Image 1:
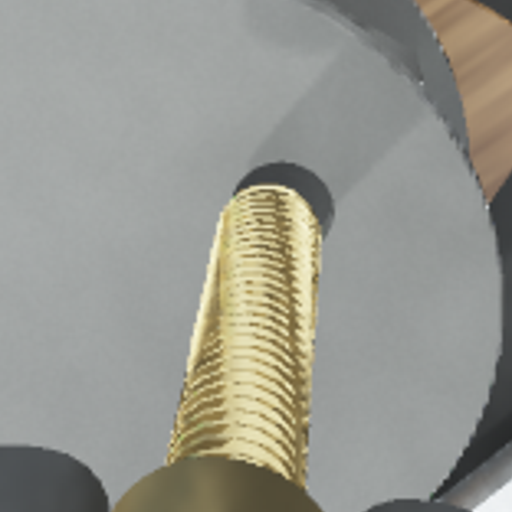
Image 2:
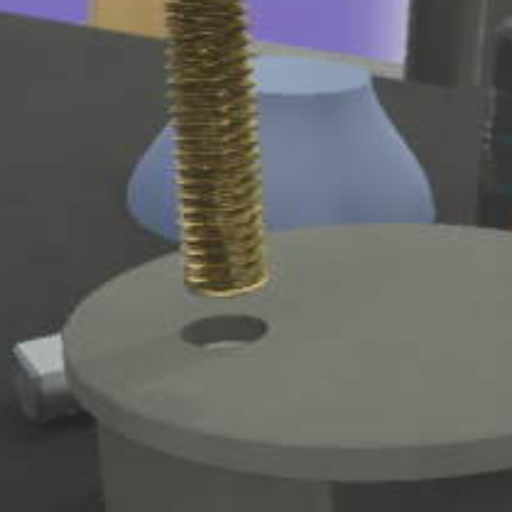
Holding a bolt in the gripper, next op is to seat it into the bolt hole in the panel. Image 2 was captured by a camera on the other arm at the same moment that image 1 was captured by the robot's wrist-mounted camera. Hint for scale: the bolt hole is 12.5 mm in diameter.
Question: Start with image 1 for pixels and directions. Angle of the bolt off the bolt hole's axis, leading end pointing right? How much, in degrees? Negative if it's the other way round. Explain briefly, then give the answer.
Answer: Leading end at (270, 229)
30 mm back along its center line: (249, 376)
If it were straight, that would be at (256, 386)
The difference has a component of 8.3 px left
At about 10.72 px/mm, that's 8.3 / 10.72 = 0.8 mm
Its rear end leans asin(0.8 / 30) = 2° that way, so its leading end points right
Final answer: 2
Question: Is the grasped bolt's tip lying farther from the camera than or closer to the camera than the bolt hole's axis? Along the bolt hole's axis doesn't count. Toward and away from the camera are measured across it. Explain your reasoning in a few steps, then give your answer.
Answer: Image 1: leading end at (270, 229), bolt hole at (282, 210)
Image 2: leading end at (225, 283), bolt hole at (224, 330)
Let g be the gap along the axis, d the offset away from image 1's camera, and s the offset to the right in image 1
s ≈ -1.3 mm
In image 1 it looks 2.3 mm out along the axis: 0.46 g + 0.89 d + 0.01 s = 2.3
In image 2 it looks 6.4 mm out along the axis: 0.93 g + 0.33 d + 0.13 s = 6.4
Solving: g = 7.5 mm, d = -1.3 mm
Final answer: closer
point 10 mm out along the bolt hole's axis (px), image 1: (279, 251)
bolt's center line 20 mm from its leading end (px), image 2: (215, 141)
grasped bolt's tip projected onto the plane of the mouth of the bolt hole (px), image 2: (230, 334)
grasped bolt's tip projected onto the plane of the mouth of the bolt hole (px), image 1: (272, 199)
